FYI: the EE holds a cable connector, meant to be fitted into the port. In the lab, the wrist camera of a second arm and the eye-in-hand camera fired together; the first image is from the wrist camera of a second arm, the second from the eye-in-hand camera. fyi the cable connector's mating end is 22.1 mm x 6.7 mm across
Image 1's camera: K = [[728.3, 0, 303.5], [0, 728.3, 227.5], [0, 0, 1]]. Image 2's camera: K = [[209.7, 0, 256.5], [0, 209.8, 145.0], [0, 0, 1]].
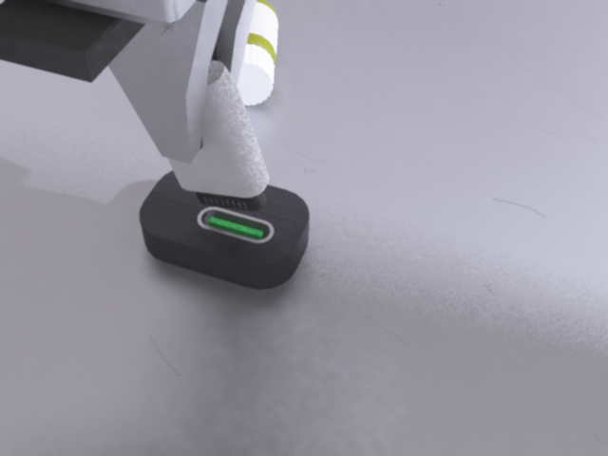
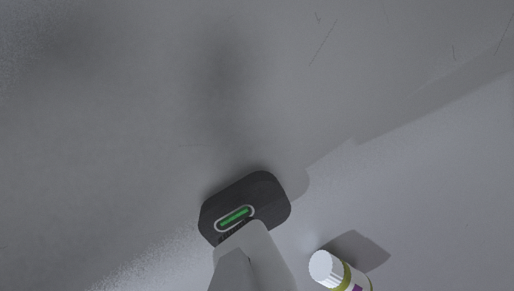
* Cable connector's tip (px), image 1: (232, 200)
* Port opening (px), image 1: (235, 224)
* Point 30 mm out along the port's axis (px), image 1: (230, 152)
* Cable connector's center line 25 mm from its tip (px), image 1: (207, 140)
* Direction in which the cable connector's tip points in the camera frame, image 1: [0.20, 0.64, 0.74]
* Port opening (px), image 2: (234, 218)
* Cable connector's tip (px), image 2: (236, 231)
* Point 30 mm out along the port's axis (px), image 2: (236, 265)
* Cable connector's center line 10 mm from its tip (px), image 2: (240, 243)
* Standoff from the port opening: 10 mm
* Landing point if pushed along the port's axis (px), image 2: (235, 218)
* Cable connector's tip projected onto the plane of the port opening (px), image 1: (234, 222)
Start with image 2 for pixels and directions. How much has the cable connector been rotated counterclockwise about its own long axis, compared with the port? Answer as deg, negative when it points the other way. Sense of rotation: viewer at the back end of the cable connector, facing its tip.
0
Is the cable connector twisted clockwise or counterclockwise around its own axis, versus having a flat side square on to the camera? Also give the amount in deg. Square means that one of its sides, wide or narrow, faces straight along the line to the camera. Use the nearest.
Counterclockwise, 18 deg
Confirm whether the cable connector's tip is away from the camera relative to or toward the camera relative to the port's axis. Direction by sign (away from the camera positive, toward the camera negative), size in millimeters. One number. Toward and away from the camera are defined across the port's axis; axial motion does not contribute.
0
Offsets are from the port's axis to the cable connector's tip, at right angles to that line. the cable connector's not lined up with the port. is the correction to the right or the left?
to the left
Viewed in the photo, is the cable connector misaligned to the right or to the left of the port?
Right
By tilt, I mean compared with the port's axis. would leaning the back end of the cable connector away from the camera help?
yes
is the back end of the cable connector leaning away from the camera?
no
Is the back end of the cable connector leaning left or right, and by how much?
Right, 7°
